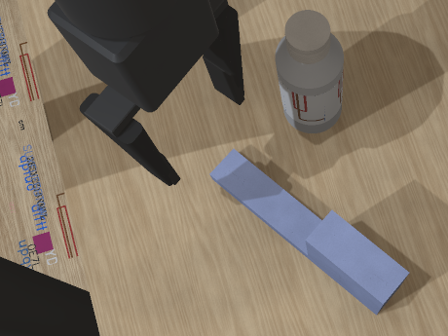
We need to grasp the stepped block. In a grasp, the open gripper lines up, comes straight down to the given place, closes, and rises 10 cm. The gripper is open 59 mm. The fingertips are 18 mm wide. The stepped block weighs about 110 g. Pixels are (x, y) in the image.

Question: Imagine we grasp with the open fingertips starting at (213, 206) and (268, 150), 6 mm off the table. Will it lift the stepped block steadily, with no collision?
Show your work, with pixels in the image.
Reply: Way in: clear.
The fingers overlap it by 5 mm from their tips.
Width at the pads: 26 mm
Once gripped, the pads press on it head-on.
Weight: about 110 g
Center of mass: (335, 250), 92 mm horizontally from the middle of where it's gripped
The pads can hold that.
Answer: Yes
